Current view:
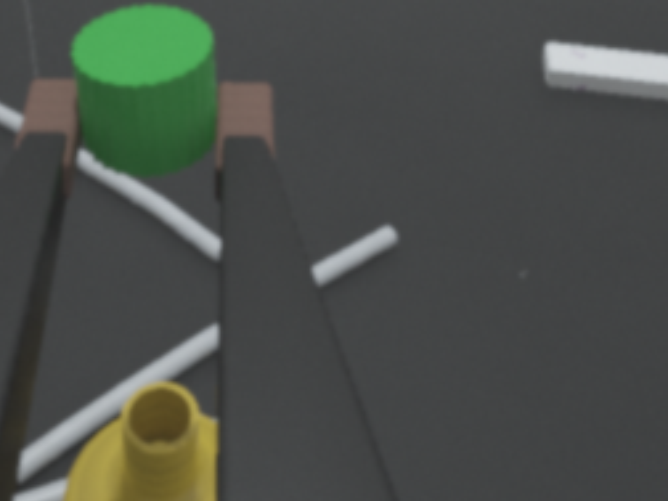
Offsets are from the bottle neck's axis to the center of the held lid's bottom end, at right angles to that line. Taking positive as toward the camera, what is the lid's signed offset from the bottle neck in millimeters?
-0.8 mm

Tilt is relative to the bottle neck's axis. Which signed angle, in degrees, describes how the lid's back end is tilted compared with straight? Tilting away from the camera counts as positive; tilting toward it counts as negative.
+4°

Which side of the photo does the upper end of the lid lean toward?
The left.

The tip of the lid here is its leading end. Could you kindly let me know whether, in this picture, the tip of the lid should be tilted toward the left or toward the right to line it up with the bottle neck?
The tip should be tilted toward the left.
